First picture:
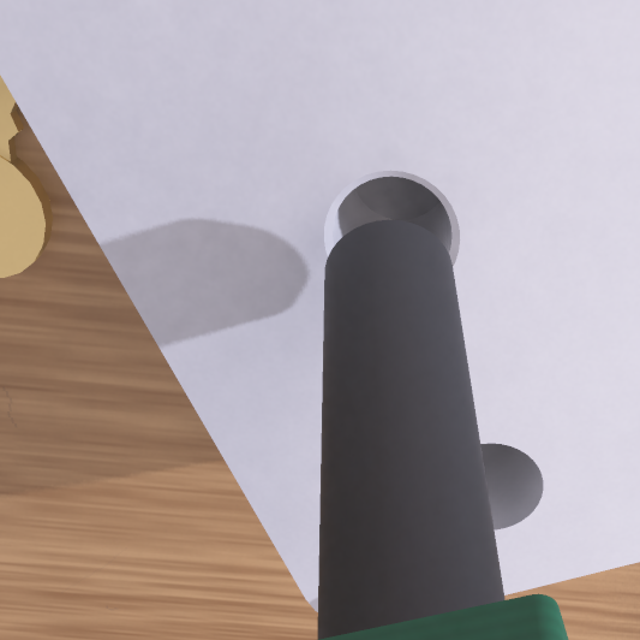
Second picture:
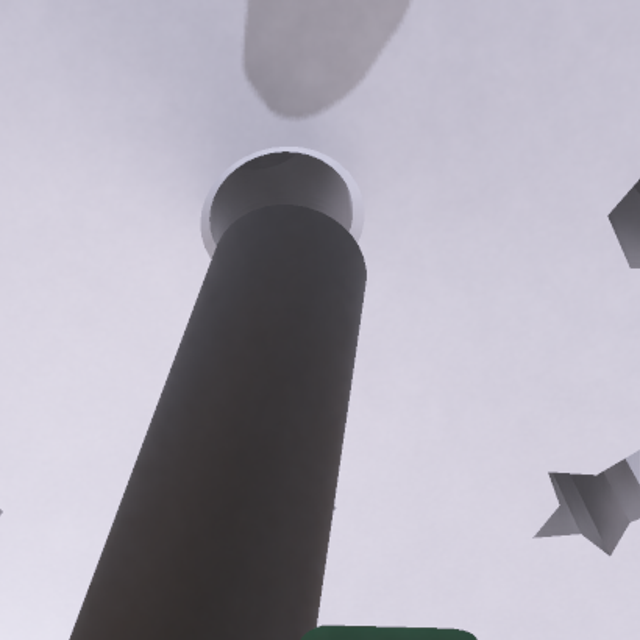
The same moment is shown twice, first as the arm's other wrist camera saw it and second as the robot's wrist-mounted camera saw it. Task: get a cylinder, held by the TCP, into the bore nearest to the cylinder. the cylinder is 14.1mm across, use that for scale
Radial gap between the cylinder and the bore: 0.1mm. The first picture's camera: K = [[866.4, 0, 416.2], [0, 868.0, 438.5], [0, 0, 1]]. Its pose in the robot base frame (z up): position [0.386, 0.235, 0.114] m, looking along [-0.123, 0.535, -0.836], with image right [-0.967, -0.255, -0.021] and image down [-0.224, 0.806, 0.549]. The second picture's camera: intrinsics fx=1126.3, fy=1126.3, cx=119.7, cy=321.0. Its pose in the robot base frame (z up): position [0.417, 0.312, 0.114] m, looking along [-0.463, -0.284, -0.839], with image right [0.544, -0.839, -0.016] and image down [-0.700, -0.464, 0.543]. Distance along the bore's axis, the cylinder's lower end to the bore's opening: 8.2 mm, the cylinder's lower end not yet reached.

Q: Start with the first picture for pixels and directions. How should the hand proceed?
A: Swing the cylinder's tail end 6.4° left and 11.9° to the near side, pivoting on its leading end. Then guide it straight in.
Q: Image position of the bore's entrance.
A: (391, 239)
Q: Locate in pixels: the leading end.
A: (388, 265)
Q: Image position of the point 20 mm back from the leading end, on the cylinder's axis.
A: (396, 387)
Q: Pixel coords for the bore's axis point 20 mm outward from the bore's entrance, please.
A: (382, 310)
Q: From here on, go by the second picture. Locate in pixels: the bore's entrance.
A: (282, 221)
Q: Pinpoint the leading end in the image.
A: (291, 262)
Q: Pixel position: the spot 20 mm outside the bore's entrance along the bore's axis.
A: (306, 333)
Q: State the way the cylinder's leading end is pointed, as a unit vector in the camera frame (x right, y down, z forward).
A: [0.25, -0.53, 0.81]
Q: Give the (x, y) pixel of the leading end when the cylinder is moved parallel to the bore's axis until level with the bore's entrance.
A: (281, 221)
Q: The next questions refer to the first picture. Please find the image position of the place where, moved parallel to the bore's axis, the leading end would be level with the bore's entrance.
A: (391, 239)
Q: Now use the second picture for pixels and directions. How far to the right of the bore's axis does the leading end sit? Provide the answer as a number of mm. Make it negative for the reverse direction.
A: 0.0
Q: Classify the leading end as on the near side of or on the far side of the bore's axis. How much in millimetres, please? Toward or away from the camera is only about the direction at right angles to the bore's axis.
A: Near side, 0.1 mm
